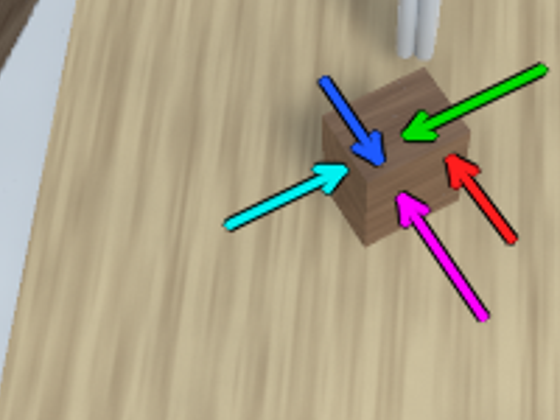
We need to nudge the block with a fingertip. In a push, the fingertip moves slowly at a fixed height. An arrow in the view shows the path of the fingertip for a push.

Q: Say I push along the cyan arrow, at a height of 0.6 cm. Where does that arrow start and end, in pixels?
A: From (229, 224) to (342, 169)

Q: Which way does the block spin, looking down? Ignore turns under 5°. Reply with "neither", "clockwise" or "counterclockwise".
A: clockwise
